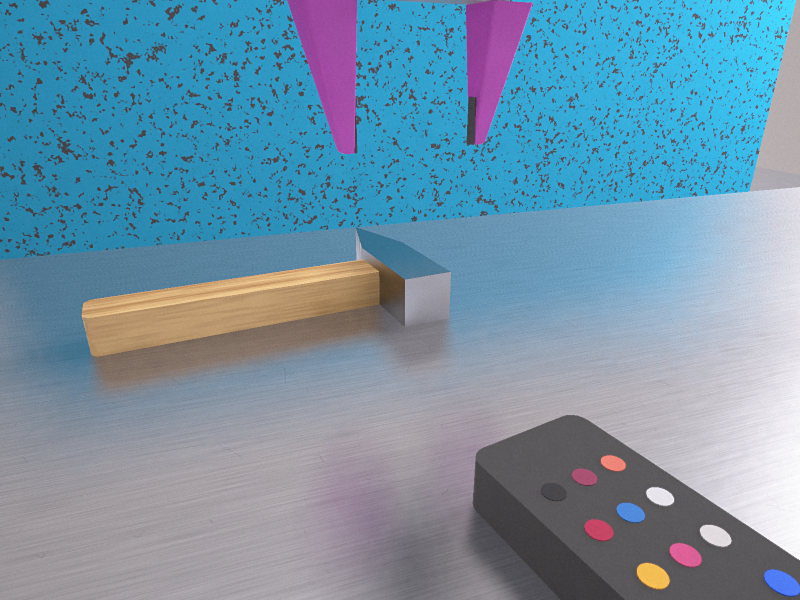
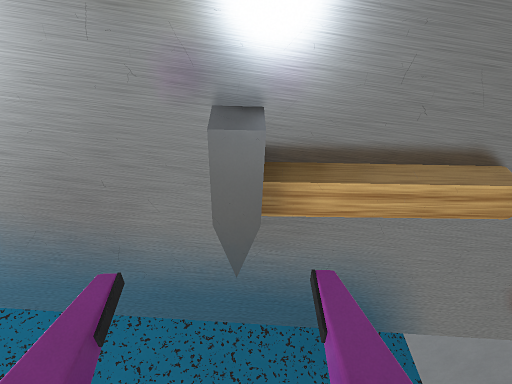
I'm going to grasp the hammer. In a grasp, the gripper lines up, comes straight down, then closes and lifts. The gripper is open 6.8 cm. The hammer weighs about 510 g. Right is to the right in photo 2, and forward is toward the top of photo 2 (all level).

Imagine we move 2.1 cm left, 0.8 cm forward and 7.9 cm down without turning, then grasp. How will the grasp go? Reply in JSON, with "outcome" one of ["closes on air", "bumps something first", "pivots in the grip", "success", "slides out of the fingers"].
{"outcome": "bumps something first"}

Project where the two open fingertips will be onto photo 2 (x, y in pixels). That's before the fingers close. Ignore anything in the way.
(123, 148) and (251, 146)

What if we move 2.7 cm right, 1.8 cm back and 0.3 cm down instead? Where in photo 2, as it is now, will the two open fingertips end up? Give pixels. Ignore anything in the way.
(203, 298) and (371, 295)

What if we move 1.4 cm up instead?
(110, 313) and (317, 309)

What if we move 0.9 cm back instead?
(128, 292) and (308, 289)

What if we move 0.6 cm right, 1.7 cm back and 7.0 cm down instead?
(177, 195) and (299, 194)

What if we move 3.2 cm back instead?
(141, 327) and (303, 324)

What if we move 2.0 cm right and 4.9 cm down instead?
(195, 194) and (337, 192)
